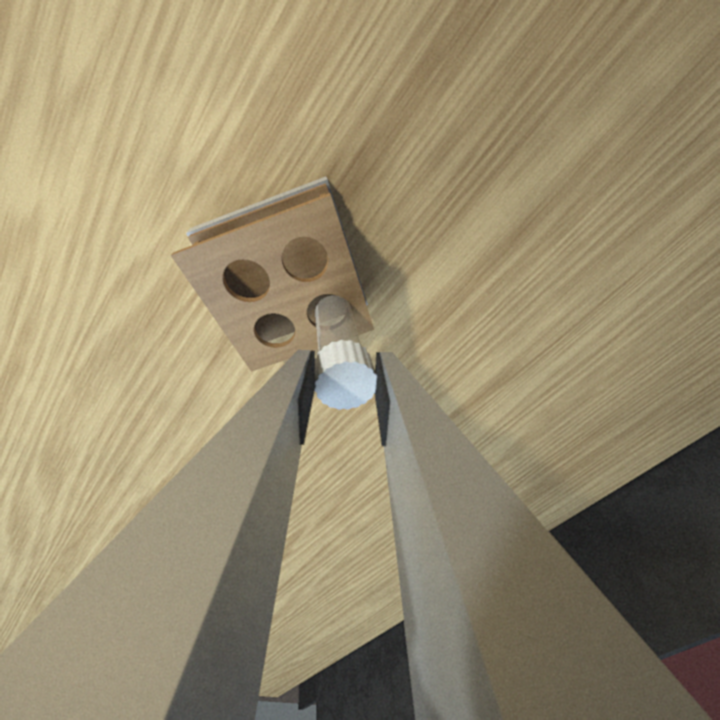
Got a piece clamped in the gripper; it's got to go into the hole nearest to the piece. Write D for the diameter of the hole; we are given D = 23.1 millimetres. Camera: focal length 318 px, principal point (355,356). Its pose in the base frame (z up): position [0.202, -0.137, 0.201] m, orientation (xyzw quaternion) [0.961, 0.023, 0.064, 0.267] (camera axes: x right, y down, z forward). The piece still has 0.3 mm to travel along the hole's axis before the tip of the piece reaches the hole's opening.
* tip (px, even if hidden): (333,311)
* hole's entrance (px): (327,312)
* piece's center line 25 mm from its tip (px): (337,334)
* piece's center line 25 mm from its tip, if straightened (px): (337,335)
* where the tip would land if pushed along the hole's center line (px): (333,311)
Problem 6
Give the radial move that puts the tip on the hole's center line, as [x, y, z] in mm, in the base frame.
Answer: [-3.3, -1.1, 0.0]
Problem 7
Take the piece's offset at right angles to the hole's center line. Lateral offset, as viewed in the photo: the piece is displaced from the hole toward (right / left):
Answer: Right
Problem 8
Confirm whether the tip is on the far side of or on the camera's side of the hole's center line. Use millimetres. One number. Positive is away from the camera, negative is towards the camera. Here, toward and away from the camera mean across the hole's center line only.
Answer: 0
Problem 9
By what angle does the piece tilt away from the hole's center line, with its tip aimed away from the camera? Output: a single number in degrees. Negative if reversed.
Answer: 1
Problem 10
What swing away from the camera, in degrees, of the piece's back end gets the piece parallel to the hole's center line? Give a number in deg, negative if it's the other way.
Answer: 1
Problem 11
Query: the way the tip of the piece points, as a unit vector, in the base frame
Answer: [-0.03, 0.08, -1.00]
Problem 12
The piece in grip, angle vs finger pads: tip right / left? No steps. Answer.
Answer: left
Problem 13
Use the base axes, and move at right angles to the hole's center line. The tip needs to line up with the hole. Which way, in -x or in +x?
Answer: -x
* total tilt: 1°
